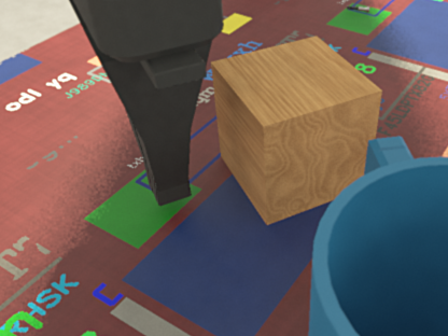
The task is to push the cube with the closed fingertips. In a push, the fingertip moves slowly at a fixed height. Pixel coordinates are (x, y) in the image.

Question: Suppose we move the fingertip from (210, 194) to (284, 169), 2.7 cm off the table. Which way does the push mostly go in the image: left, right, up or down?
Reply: right

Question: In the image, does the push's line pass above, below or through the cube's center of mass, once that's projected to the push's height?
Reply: Below it

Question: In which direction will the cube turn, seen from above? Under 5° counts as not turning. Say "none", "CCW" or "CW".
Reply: CCW
